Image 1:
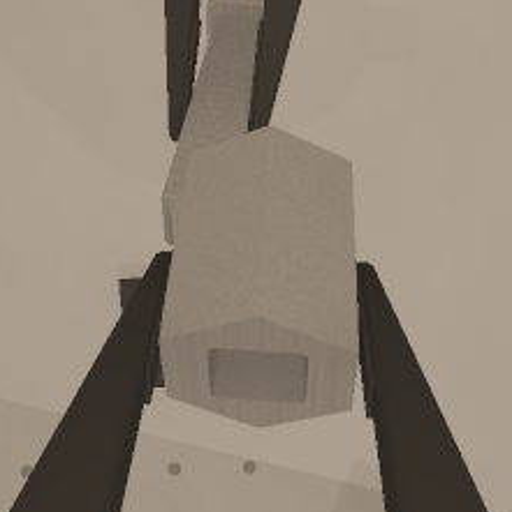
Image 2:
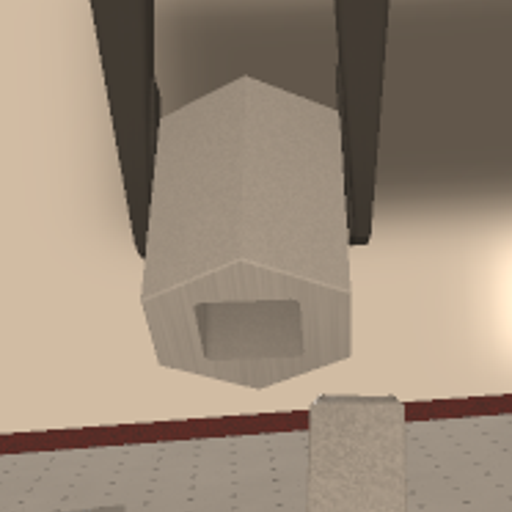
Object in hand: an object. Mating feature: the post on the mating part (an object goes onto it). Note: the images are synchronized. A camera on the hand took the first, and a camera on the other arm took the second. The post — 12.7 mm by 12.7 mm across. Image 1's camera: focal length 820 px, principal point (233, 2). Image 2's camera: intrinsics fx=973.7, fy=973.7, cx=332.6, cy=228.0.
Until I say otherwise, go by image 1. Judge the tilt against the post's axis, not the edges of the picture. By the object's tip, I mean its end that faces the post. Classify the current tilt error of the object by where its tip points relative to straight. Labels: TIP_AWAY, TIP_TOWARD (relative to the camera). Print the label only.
TIP_TOWARD
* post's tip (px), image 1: (195, 231)
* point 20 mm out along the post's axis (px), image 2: (358, 286)
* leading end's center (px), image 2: (250, 331)
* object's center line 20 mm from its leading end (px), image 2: (252, 212)
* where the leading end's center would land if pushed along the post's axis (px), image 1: (272, 172)
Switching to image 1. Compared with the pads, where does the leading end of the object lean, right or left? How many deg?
1° right
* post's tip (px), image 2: (357, 409)
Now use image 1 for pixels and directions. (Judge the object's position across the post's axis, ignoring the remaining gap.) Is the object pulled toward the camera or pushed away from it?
pulled
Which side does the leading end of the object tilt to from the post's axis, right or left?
left
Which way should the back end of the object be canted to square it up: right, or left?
It should be canted left.
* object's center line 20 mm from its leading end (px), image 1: (263, 295)
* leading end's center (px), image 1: (270, 185)
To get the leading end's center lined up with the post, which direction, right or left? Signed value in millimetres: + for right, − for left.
-11.1
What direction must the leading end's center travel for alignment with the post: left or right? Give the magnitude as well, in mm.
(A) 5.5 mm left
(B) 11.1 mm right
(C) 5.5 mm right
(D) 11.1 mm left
D
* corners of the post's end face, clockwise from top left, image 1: (165, 207), (223, 213), (224, 253), (168, 247)
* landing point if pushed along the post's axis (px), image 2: (249, 353)
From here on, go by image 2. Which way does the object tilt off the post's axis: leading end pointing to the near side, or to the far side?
near side
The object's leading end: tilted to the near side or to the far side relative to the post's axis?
near side
